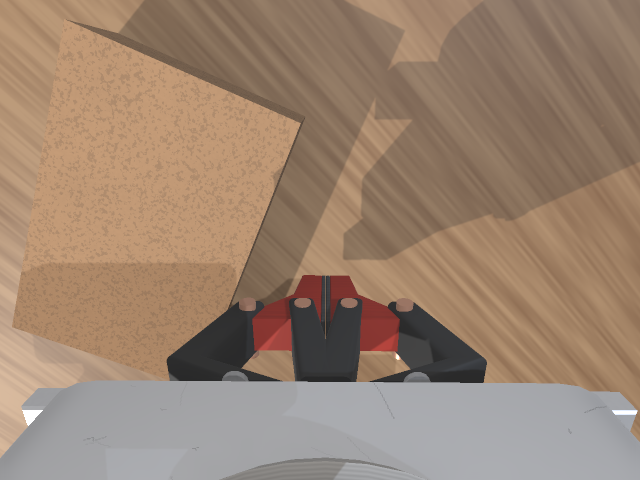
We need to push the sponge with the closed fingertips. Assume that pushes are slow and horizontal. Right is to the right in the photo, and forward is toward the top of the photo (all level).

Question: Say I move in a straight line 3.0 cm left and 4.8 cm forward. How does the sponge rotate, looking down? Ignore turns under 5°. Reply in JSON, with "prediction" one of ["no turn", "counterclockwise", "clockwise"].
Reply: {"prediction": "counterclockwise"}

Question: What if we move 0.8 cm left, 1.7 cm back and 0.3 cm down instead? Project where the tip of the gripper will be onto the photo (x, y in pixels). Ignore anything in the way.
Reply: (303, 328)

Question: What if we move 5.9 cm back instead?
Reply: (325, 426)

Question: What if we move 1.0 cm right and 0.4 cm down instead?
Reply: (355, 283)
